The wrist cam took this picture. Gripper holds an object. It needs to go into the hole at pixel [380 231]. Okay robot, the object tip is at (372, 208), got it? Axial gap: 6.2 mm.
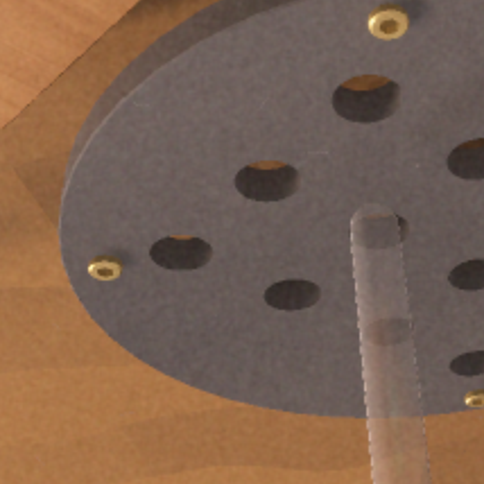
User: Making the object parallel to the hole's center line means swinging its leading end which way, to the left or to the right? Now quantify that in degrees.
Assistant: 0°
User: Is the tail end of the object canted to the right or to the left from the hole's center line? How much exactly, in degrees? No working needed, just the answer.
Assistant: 0°
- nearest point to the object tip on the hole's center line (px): (383, 259)
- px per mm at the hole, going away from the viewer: 3.1
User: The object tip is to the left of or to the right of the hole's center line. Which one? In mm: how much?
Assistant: left, 1.0 mm
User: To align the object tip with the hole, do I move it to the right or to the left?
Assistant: right
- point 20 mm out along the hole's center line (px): (390, 326)
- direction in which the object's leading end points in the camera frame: [-0.12, -0.73, 0.67]
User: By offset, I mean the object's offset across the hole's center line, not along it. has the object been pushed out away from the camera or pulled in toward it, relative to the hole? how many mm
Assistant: pulled in toward the camera, 15.7 mm
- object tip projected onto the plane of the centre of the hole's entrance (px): (369, 180)
